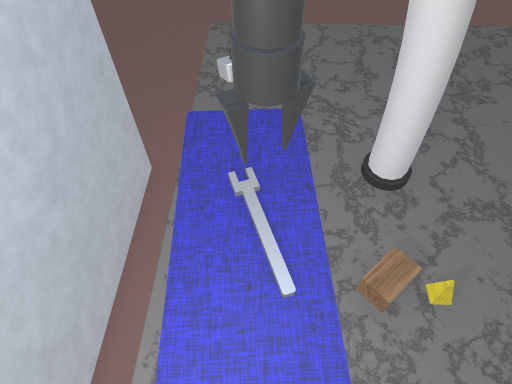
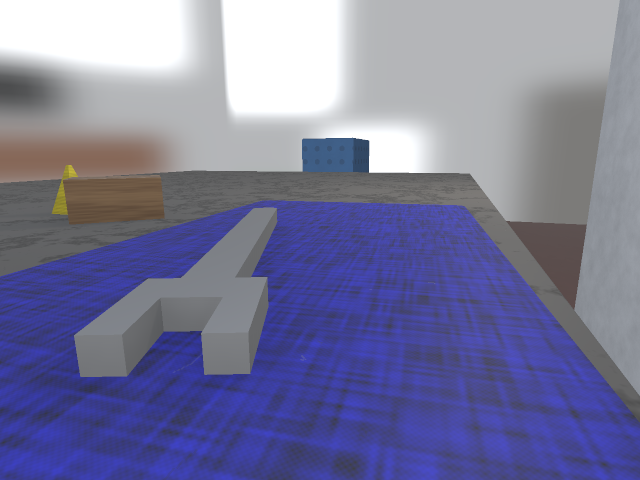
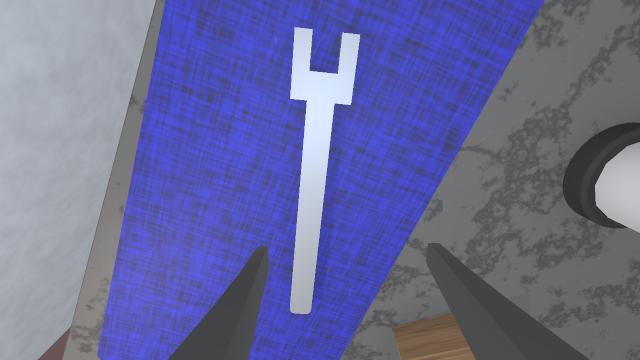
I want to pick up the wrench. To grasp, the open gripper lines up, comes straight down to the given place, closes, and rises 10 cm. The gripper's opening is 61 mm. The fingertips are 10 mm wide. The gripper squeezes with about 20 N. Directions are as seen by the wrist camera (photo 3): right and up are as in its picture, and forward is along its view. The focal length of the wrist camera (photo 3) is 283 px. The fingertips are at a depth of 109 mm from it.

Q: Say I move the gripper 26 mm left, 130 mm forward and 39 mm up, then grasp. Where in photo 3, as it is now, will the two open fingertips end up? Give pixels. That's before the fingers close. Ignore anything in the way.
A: (265, 168) and (337, 166)

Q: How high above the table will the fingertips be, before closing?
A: 7 mm

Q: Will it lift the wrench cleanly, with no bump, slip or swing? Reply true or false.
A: true

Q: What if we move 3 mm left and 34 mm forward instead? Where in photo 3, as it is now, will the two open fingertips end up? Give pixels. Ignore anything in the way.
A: (274, 237) and (395, 234)

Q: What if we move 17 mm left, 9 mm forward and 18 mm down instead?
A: (231, 292) and (377, 289)

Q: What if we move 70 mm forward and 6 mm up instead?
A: (288, 216) and (385, 214)

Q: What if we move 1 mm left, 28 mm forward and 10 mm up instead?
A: (277, 219) and (404, 216)

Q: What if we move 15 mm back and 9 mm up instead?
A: (260, 241) and (444, 237)

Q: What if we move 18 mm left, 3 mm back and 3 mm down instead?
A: (220, 266) and (382, 262)

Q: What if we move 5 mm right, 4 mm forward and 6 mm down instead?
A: (281, 268) and (434, 265)

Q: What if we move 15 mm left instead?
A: (230, 255) and (388, 252)
